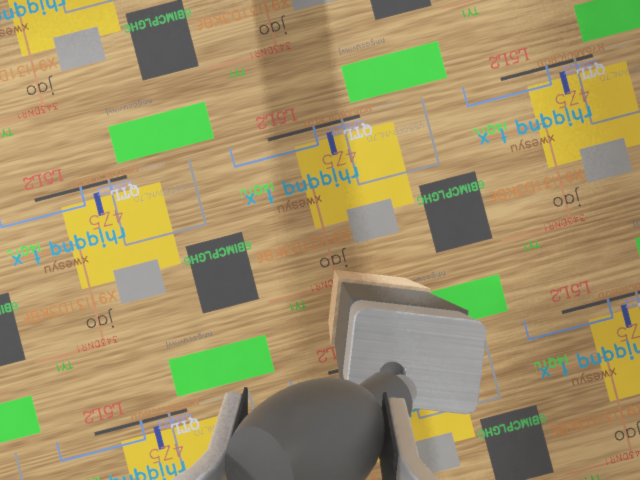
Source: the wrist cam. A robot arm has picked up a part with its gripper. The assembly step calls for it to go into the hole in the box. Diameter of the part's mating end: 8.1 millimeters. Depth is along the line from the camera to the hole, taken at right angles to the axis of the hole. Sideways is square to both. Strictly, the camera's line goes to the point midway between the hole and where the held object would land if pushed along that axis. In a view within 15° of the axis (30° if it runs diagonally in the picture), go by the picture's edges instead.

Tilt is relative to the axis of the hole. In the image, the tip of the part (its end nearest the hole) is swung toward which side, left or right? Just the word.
right
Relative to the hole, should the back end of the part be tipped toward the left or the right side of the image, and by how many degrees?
Toward the right side, 30 degrees
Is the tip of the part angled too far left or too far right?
Too far right
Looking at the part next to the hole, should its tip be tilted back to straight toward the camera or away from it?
Its tip should be tilted back toward the camera.
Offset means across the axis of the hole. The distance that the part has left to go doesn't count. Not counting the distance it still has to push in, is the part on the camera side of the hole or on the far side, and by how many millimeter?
On the camera side, 1.3 mm.
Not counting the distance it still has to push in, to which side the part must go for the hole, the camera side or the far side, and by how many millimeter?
To the far side, 1.3 mm.
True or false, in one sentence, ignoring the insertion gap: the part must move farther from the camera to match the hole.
True, it must move farther from the camera.
